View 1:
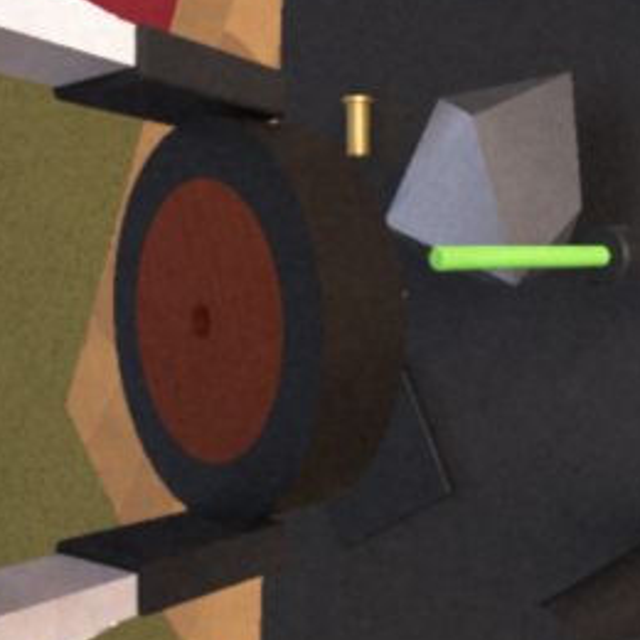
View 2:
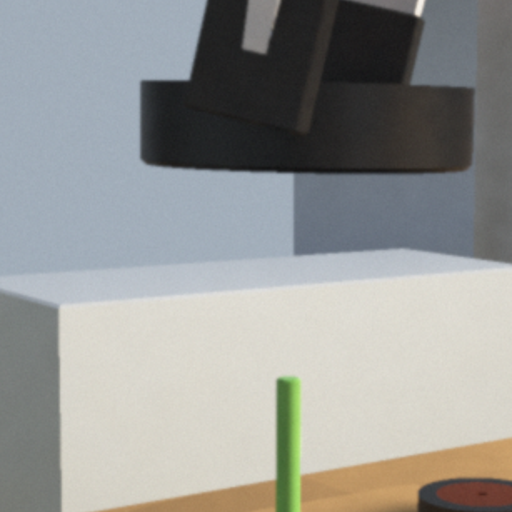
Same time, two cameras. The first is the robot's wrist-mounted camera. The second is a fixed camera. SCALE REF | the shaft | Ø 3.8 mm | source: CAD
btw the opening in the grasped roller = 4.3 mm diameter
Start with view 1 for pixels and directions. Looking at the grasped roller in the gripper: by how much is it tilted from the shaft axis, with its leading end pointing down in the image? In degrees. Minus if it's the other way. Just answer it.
0

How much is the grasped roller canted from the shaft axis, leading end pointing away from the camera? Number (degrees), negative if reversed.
1

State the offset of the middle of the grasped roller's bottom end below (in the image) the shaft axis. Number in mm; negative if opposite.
7.4

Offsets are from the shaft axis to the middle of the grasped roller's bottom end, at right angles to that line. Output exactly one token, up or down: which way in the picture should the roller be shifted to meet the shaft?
up

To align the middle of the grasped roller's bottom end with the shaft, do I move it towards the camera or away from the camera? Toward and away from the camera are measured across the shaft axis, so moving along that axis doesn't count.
Away

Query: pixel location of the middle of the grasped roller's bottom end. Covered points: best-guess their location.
(283, 316)

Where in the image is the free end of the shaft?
(436, 258)

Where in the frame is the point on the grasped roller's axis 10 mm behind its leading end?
(213, 320)

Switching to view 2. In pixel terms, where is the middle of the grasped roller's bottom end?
(306, 166)

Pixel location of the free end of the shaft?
(288, 378)

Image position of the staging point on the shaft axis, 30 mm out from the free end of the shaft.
(289, 182)

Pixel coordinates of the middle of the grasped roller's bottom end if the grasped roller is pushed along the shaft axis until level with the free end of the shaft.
(305, 389)

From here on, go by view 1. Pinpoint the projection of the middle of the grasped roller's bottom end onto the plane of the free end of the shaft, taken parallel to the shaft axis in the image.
(460, 304)
